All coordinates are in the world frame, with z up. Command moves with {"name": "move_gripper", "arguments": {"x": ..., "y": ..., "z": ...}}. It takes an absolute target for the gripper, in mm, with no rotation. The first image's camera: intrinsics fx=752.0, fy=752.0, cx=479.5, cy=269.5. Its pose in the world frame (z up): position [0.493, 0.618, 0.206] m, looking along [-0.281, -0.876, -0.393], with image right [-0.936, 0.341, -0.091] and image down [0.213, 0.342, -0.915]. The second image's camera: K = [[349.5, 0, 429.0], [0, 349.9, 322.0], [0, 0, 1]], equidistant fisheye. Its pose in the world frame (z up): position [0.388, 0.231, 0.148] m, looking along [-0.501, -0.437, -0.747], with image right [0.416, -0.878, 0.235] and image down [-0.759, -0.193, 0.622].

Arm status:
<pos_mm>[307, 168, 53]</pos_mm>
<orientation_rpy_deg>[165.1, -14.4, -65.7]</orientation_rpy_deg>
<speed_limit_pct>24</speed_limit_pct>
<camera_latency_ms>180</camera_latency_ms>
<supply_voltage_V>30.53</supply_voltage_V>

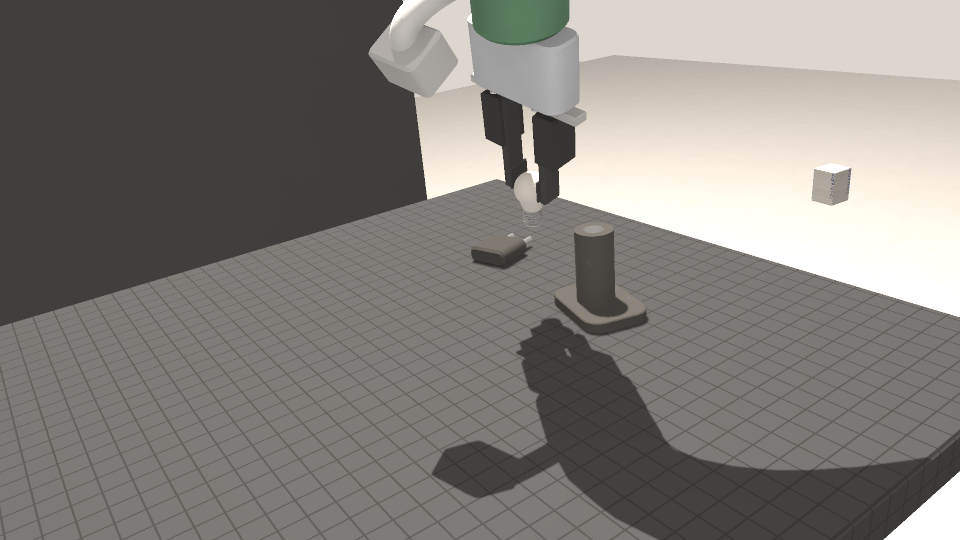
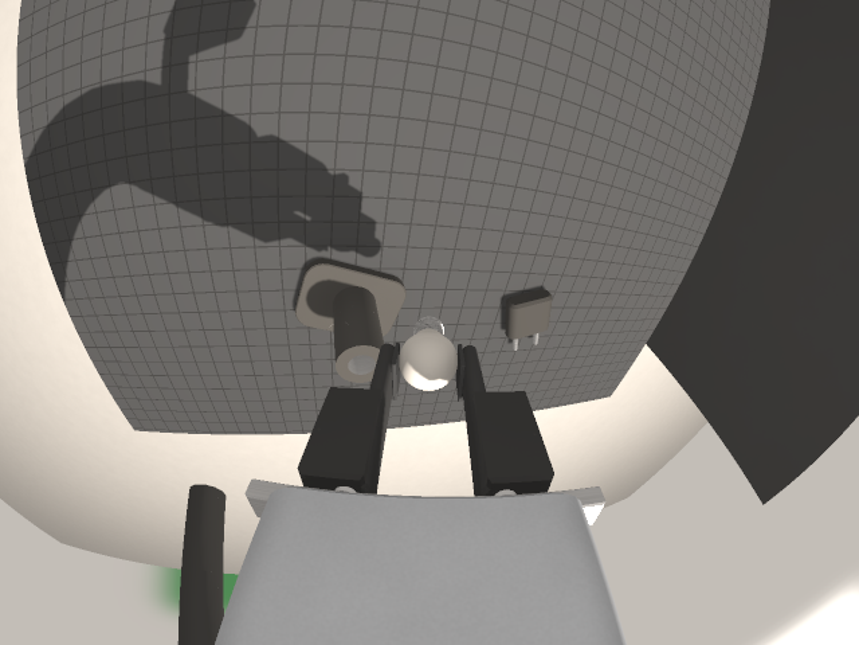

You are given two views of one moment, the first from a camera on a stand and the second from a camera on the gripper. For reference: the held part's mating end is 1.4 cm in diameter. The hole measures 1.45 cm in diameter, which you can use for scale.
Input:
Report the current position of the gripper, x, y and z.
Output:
[307, 168, 53]
